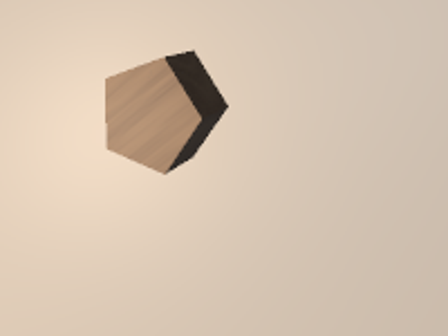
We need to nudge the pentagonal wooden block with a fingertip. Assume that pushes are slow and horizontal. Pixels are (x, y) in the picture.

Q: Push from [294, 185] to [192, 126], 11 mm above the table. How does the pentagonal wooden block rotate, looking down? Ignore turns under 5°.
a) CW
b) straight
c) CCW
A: b
